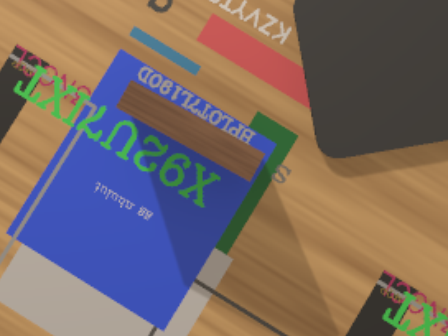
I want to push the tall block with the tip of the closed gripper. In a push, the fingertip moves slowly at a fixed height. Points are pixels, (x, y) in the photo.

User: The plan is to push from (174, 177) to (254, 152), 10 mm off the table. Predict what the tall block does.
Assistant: It slides, and turns counterclockwise by about 30° (seen from above).
